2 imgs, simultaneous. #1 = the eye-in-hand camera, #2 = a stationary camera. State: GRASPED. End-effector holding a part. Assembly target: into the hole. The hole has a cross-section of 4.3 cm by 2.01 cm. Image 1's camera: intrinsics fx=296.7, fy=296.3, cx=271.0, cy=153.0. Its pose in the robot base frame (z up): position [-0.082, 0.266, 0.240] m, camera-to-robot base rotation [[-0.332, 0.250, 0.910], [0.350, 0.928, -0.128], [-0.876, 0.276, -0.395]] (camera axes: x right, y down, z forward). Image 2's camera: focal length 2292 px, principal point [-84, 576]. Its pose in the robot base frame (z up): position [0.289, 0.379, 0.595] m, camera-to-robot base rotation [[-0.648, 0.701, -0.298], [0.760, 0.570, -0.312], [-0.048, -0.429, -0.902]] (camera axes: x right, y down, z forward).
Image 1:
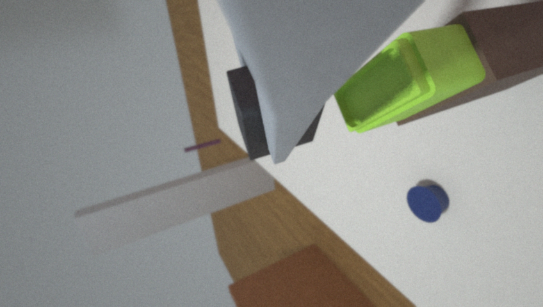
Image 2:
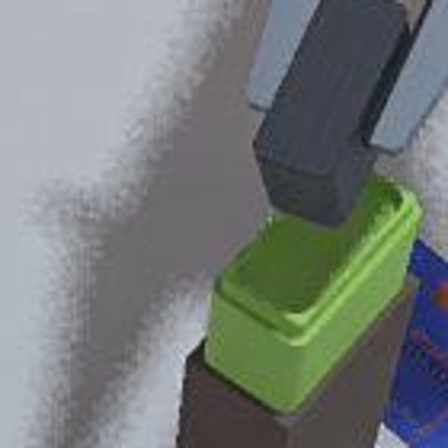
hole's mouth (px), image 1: [368, 92]
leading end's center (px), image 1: [310, 101]
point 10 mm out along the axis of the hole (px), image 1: [351, 97]
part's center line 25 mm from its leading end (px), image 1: [247, 119]
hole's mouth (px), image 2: [320, 234]
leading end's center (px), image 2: [342, 136]
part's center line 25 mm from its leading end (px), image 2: [331, 86]
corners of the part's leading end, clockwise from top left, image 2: [341, 40], [421, 66], [342, 233], [263, 205]
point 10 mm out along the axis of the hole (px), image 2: [324, 210]
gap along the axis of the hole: 32.4 mm
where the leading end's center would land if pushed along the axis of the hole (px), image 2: [325, 220]
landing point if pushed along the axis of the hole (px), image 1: [373, 85]
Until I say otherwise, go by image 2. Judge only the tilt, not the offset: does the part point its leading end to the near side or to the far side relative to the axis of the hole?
far side
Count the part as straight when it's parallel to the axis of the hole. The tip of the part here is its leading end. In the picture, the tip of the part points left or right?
right
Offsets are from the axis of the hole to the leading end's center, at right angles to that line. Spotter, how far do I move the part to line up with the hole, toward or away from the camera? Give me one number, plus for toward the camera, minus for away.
+4.3 mm
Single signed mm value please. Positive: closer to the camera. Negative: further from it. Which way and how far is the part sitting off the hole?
-4.3
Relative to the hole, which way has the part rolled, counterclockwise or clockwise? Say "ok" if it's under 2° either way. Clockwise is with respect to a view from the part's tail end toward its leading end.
counterclockwise
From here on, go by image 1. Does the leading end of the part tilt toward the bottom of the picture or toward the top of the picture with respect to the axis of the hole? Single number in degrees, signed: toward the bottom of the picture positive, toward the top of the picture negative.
-2
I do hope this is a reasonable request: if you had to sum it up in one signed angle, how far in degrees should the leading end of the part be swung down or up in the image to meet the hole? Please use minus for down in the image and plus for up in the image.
-2°
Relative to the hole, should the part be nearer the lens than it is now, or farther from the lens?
Farther
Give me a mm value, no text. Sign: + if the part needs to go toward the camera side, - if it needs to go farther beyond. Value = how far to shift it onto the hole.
-3.6
